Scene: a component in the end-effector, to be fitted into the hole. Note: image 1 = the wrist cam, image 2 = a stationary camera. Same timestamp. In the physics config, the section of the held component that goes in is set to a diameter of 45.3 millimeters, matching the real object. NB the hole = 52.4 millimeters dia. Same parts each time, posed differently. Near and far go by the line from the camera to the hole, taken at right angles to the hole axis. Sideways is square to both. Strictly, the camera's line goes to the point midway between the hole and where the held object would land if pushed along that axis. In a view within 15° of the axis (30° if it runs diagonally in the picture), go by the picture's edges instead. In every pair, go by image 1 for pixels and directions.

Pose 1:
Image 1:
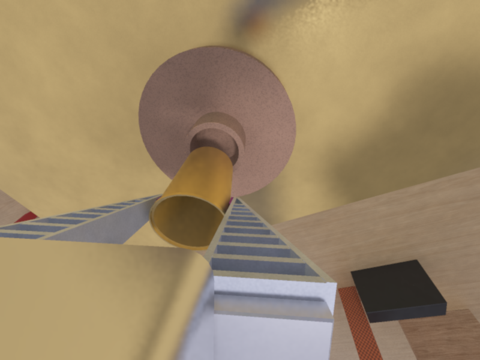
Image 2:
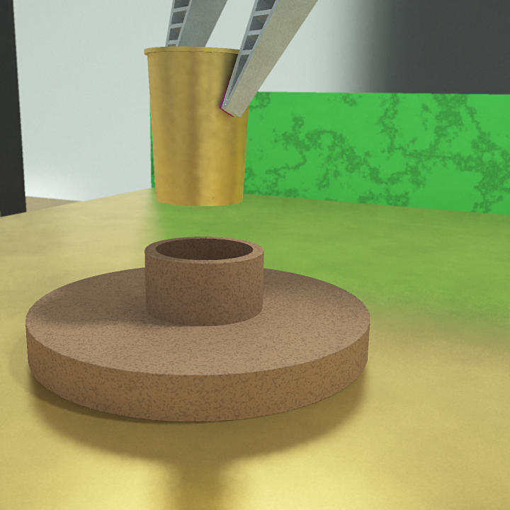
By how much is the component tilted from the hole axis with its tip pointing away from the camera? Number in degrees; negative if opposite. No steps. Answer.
0
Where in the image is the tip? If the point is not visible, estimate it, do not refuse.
(209, 167)
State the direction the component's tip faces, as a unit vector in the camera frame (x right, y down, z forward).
[0.07, -0.58, 0.81]

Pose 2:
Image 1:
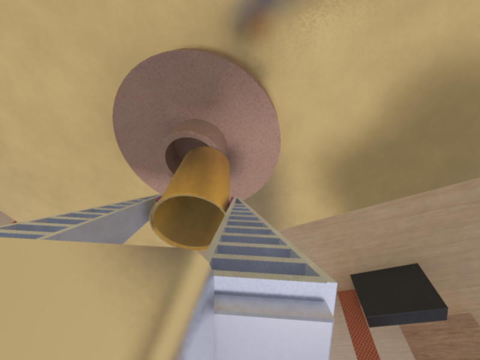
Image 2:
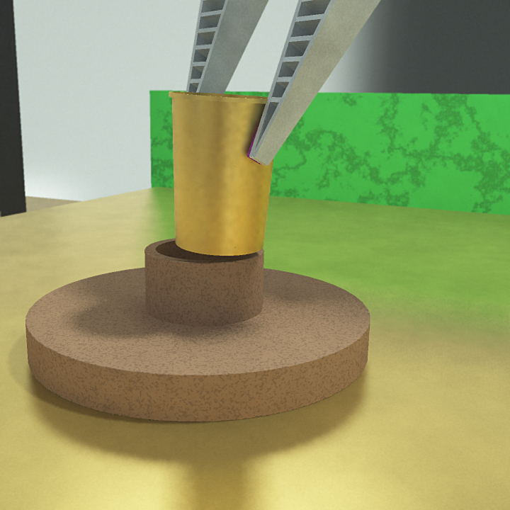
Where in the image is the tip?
(206, 167)
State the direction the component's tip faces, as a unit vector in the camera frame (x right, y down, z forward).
[0.02, -0.58, 0.81]

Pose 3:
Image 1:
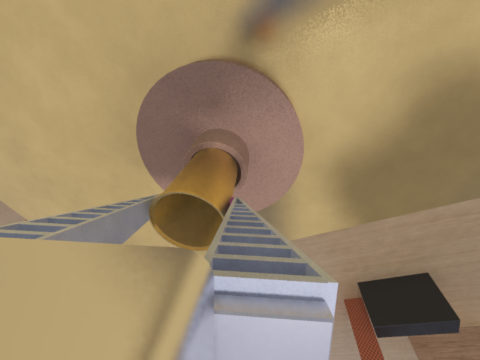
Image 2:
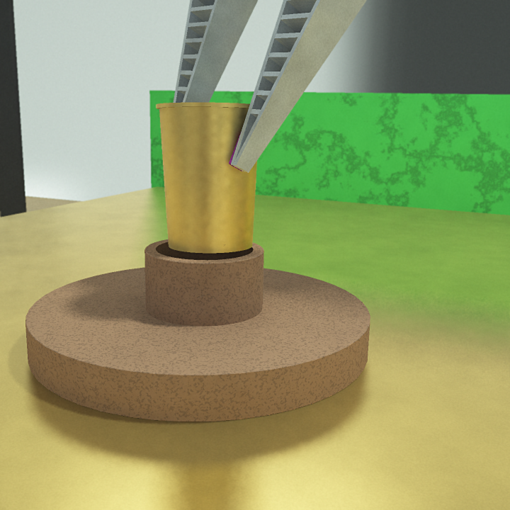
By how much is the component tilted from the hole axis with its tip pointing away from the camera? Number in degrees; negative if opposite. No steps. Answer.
0
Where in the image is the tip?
(214, 169)
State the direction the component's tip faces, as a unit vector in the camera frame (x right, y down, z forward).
[0.14, -0.55, 0.82]

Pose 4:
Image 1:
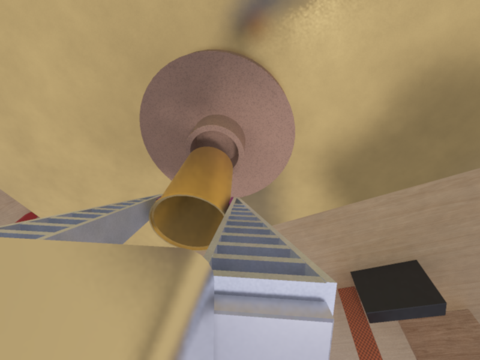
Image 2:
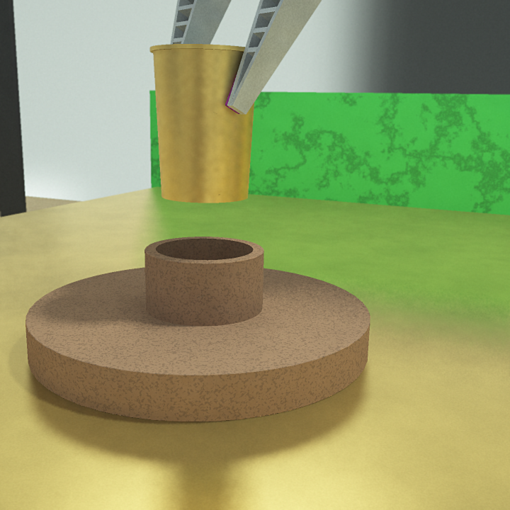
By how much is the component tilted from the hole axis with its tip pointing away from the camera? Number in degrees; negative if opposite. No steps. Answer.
0
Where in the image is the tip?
(209, 167)
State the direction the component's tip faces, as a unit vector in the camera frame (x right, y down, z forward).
[0.07, -0.58, 0.81]
